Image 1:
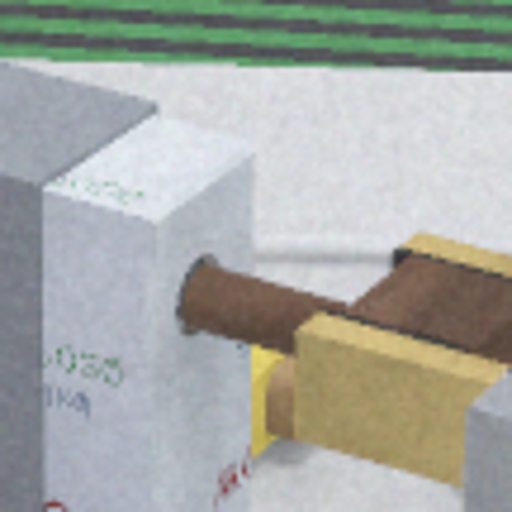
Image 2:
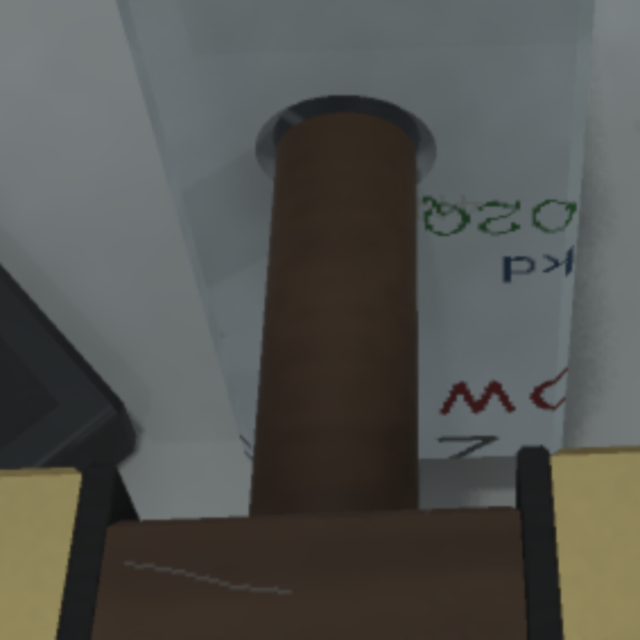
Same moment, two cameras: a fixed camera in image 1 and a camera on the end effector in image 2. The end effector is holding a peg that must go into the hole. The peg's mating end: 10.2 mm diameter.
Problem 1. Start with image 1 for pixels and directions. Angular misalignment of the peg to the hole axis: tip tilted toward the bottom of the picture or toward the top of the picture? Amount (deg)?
0°

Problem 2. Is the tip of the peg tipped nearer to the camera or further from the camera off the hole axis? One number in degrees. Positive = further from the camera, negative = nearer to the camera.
0
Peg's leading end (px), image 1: (199, 296)
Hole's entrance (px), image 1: (198, 294)
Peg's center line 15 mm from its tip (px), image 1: (282, 319)
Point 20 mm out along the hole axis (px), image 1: (309, 326)
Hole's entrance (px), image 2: (346, 152)
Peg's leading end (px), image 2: (346, 156)
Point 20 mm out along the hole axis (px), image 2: (336, 407)
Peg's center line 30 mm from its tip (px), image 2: (332, 571)
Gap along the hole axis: 0.2 mm
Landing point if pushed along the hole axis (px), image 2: (346, 154)
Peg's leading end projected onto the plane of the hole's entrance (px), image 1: (198, 296)

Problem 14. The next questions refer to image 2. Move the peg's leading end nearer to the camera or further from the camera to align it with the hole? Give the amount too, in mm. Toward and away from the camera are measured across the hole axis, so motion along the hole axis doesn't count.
Nearer, 0.2 mm
